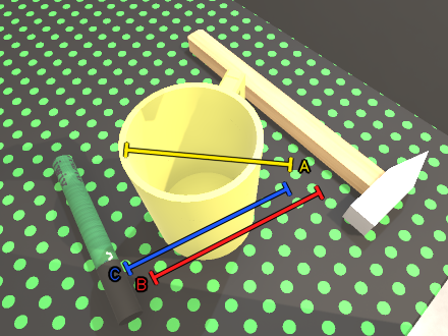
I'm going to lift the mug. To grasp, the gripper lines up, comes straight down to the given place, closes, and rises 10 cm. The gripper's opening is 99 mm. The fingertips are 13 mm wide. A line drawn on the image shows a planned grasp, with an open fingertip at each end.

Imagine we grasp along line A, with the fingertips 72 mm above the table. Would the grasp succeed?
Yes
